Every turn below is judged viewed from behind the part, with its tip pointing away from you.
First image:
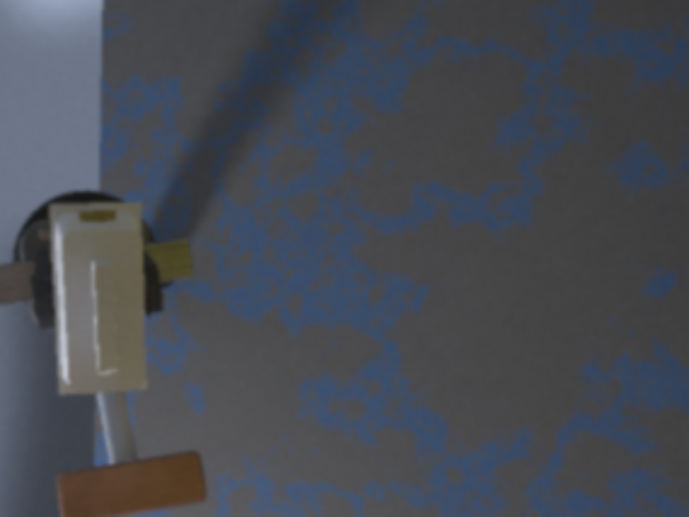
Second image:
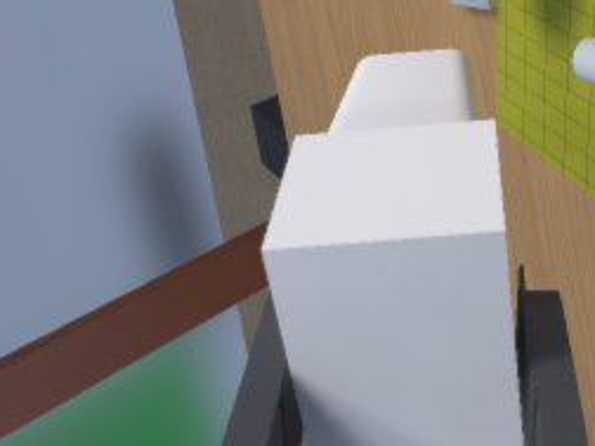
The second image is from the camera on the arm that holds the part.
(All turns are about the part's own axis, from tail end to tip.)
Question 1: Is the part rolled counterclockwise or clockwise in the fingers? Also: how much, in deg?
6° counterclockwise
